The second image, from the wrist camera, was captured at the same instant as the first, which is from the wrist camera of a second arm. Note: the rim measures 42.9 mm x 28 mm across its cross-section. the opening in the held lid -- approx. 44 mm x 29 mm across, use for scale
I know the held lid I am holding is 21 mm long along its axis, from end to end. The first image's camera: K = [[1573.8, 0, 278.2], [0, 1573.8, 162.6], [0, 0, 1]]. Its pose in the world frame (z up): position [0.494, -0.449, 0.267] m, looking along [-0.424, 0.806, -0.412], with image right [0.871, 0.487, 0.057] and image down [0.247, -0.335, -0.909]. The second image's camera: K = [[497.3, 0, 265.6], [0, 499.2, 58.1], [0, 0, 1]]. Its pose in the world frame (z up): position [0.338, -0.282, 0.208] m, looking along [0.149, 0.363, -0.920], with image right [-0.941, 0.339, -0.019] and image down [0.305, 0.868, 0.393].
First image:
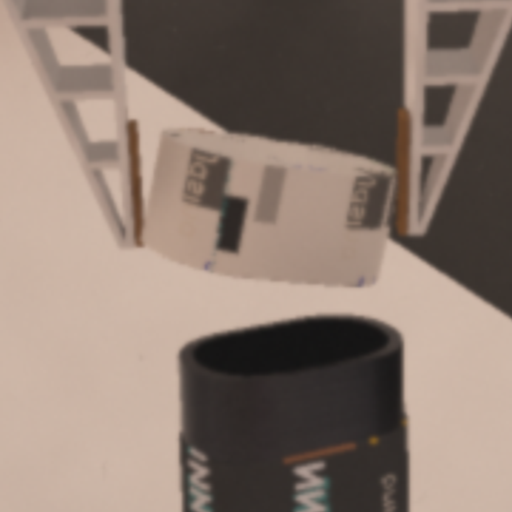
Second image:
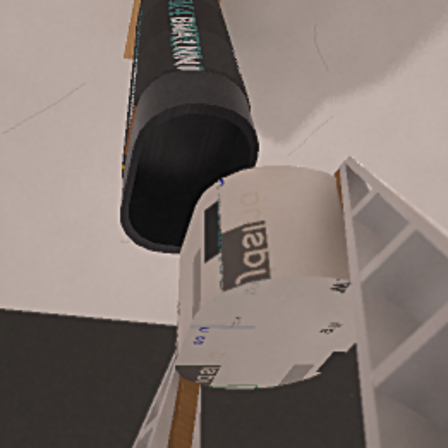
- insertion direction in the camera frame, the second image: [-0.19, -0.44, 0.88]
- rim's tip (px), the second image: [189, 184]

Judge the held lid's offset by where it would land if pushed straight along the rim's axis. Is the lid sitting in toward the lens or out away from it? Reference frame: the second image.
out

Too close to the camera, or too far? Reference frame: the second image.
Too far.

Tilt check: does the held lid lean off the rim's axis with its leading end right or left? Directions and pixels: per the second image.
right
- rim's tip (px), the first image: [291, 345]
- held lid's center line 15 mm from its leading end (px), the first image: [275, 185]

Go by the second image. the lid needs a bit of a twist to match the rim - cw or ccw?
cw
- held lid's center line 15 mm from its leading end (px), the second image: [269, 305]
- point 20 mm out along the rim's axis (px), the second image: [194, 253]

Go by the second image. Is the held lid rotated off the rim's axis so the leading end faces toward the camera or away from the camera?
toward

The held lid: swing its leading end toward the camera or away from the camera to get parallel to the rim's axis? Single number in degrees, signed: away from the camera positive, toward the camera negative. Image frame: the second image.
13

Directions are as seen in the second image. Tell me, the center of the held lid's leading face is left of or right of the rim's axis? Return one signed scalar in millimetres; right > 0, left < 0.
14.2
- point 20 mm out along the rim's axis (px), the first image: [287, 242]
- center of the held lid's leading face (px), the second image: [262, 234]

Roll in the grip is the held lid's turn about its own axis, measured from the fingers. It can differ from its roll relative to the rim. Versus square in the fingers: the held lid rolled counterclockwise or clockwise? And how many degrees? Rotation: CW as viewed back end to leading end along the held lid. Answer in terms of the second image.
counterclockwise, 24°
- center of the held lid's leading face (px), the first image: [260, 259]
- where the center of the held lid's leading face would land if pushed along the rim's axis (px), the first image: [263, 320]
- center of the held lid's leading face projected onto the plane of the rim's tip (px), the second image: [253, 195]

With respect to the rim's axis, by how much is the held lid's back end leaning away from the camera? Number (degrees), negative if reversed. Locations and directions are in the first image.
5

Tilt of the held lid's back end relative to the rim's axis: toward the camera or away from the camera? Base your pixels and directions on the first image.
away

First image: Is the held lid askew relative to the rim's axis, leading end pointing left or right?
left

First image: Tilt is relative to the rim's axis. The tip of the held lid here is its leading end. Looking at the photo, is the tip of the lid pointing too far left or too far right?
It's pointing too far left.
